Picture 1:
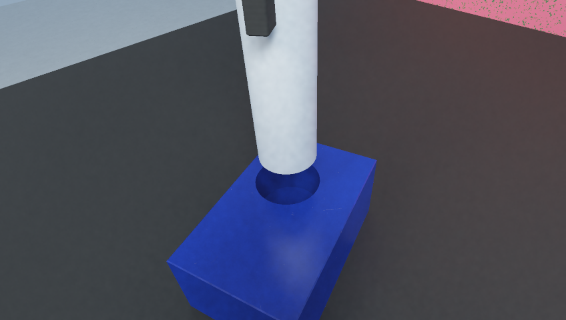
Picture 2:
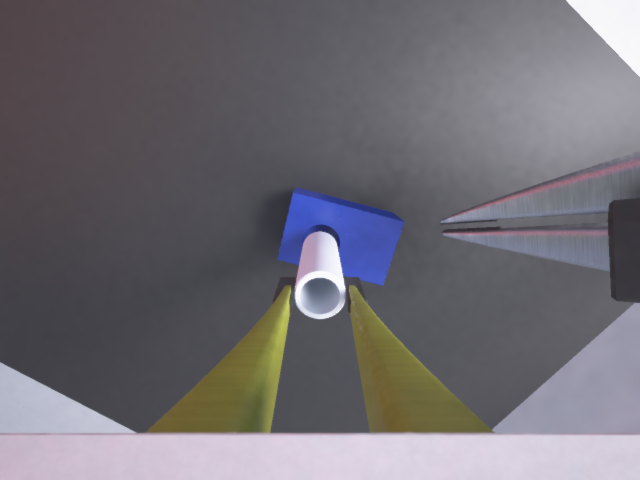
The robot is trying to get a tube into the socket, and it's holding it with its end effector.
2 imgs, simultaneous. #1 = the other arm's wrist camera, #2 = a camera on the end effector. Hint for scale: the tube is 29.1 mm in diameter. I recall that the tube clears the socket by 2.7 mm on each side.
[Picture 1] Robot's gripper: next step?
It's lined up and straight, so slide it straight in.
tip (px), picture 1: (287, 153)
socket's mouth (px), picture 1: (287, 179)
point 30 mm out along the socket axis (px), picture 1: (284, 136)
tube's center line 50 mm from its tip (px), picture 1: (281, 61)
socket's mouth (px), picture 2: (320, 243)
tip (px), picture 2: (319, 248)
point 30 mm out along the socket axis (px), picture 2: (321, 253)
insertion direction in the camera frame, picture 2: [0.00, -0.27, 0.96]
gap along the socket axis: 18.0 mm
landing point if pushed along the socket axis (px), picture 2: (319, 242)
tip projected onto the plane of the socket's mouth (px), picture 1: (289, 178)
